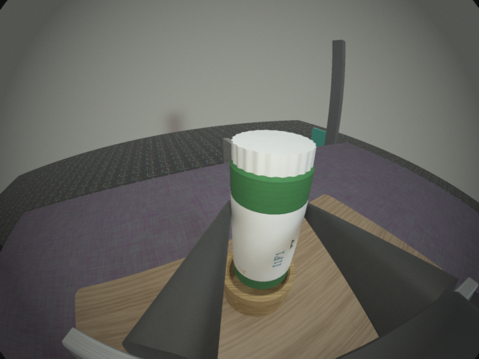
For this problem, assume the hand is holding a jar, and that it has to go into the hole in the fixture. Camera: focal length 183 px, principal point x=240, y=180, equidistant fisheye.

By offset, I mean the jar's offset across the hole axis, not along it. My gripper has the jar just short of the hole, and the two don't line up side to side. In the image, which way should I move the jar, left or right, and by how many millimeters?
Left, 2 mm
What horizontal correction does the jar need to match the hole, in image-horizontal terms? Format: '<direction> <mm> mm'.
left 2 mm
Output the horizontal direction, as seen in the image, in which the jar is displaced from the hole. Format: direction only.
right
